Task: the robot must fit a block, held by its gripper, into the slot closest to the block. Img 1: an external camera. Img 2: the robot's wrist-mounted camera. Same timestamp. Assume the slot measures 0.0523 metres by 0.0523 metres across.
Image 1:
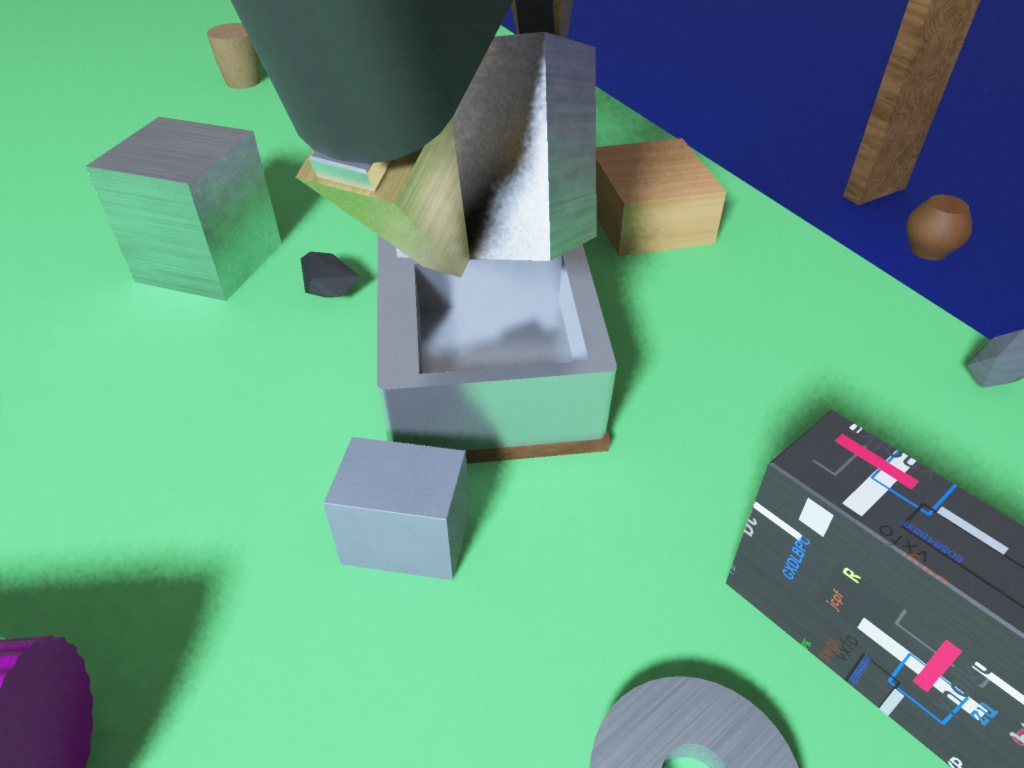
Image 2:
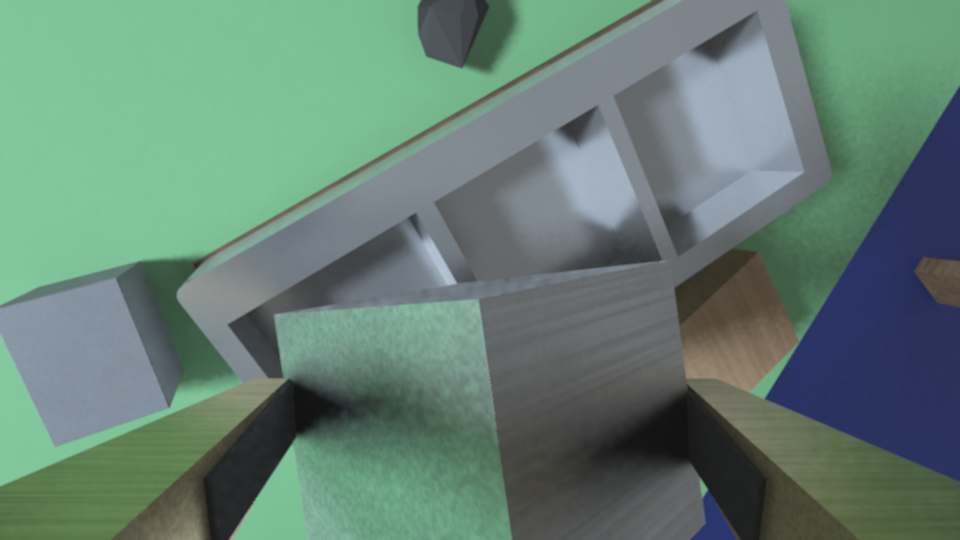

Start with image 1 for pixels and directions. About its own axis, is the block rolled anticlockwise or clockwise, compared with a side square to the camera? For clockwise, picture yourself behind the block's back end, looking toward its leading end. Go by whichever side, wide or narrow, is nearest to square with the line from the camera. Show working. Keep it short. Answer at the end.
Across its leading end, its midline runs from [433, 245] to [575, 247]
Square to the camera, that would run from [425, 249] to [578, 242]
So it's rolled about 22° clockwise
Final answer: Clockwise
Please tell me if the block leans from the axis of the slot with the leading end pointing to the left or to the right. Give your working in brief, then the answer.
Leading end at [502, 246]
50 mm back along its center line: [493, 66]
If it were straight, that would be at [501, 87]
The difference has a component of 7.5 px to the left
At about 3.77 px/mm, that's 7.5 / 3.77 = 2.0 mm
Its back end leans asin(2.0 / 50) = 2° that way, so its leading end points to the right
Final answer: Right
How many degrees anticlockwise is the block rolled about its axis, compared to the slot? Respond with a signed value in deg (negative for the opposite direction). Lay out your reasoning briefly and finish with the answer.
Across its leading end, its midline runs from [433, 245] to [575, 247]
Matched to the slot, that would run from [425, 250] to [577, 242]
So it's rolled about 27° clockwise
Final answer: -27
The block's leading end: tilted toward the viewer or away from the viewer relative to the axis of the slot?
Toward
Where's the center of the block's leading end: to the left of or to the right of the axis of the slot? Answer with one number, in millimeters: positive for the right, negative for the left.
1.9
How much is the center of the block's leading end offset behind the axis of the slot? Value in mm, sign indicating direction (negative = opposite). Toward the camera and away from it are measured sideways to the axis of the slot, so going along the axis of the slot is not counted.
-1.7
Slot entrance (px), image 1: [496, 309]
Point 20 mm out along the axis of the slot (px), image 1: [495, 261]
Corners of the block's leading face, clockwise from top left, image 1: [397, 257], [464, 235], [596, 236], [550, 260]
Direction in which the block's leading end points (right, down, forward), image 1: [0.04, 0.95, 0.32]
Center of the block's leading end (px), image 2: [394, 402]
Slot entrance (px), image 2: [380, 350]
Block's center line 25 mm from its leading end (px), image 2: [473, 414]
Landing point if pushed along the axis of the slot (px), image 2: [377, 359]
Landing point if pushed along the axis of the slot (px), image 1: [502, 312]
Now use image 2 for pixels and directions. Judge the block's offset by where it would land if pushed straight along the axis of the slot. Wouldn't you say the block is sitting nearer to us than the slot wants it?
No
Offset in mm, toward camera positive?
-2.1 mm
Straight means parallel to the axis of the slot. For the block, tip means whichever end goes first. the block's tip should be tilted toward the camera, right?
yes
